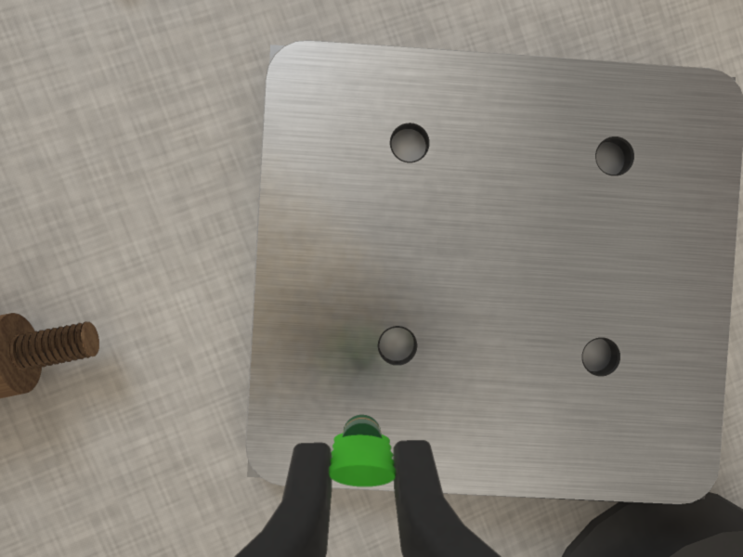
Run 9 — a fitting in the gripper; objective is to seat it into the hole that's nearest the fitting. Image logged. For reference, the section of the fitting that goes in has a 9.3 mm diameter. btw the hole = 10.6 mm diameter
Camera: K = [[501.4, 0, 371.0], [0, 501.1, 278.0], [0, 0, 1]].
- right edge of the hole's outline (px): (415, 345)

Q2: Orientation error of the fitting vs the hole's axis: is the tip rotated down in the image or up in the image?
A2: down
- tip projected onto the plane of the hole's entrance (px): (361, 402)
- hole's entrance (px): (397, 345)
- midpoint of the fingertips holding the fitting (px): (362, 464)
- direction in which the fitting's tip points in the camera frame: [-0.02, 0.04, 1.00]
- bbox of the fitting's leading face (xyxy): [343, 415, 380, 452]

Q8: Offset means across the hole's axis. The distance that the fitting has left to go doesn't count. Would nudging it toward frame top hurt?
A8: No

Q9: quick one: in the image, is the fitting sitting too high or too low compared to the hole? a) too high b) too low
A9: b

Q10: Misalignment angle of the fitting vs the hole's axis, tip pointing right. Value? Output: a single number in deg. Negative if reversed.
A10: 0
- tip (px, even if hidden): (361, 433)
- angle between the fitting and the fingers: 15°

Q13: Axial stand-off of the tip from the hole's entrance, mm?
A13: Hard to tell from nearly end-on: roughly 21 to 37 mm. A look from the side would help.
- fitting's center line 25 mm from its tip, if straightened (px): (362, 477)
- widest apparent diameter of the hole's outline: 36 px
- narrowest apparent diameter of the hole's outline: 36 px
